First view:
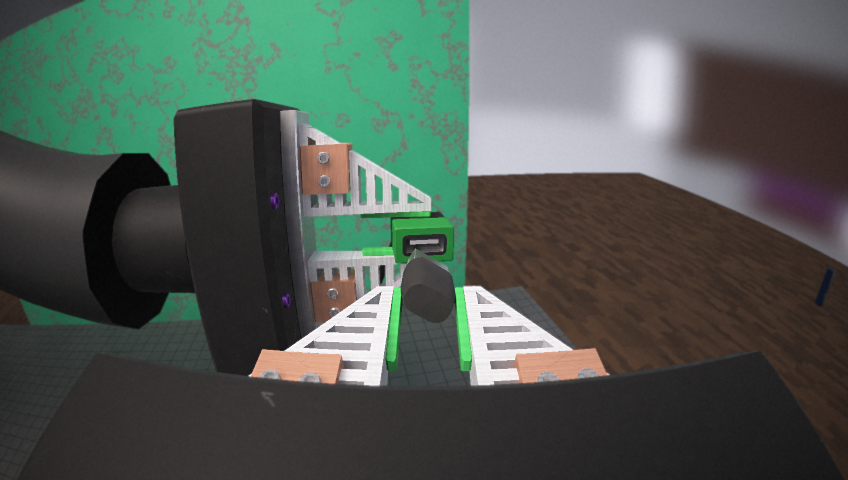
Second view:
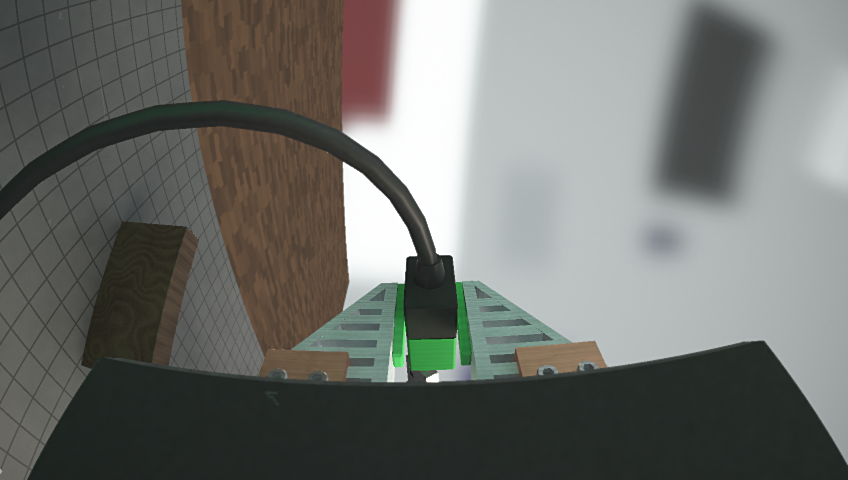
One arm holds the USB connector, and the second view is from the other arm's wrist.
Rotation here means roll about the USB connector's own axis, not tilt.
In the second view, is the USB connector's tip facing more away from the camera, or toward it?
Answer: toward

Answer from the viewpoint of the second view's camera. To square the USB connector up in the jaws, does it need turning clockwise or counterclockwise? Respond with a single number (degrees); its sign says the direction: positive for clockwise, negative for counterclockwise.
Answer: 31

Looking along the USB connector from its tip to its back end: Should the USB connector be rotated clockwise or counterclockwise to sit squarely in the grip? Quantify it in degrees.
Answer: clockwise, 31°

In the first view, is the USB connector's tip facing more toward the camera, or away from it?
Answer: away
